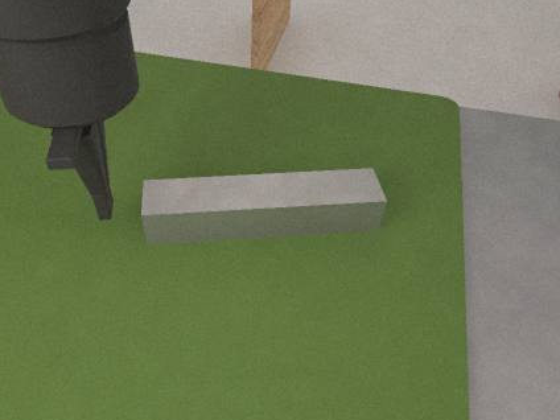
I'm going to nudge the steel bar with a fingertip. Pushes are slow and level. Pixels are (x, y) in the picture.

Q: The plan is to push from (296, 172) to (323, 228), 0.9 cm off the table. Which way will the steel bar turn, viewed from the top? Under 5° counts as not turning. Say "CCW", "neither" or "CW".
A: CW
